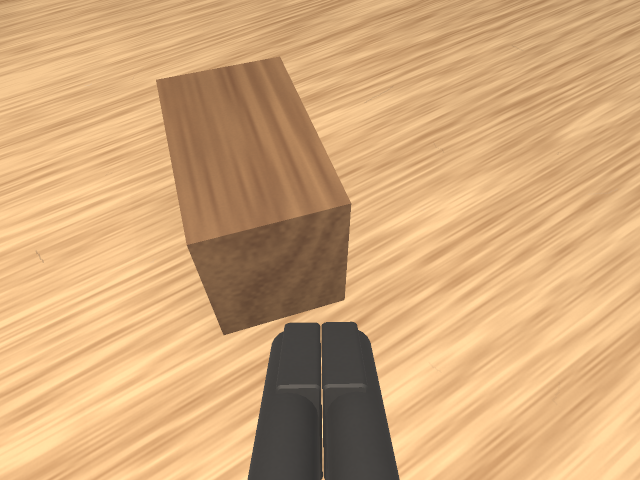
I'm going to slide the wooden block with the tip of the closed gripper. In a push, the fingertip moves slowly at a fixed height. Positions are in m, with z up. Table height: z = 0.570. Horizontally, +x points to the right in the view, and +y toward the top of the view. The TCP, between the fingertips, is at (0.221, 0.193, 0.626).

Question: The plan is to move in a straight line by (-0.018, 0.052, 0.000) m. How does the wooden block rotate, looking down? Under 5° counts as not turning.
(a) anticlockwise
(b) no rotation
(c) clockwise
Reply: b

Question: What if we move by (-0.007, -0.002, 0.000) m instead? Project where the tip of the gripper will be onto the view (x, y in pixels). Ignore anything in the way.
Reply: (295, 371)

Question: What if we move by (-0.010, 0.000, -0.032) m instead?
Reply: (289, 402)

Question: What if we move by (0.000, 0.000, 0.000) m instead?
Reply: (321, 363)

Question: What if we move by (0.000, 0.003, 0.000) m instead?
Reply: (321, 352)

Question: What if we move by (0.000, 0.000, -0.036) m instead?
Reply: (322, 405)

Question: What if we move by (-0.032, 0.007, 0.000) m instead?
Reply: (205, 339)

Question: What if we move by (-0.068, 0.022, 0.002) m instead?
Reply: (85, 288)

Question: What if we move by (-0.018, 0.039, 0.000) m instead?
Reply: (265, 243)
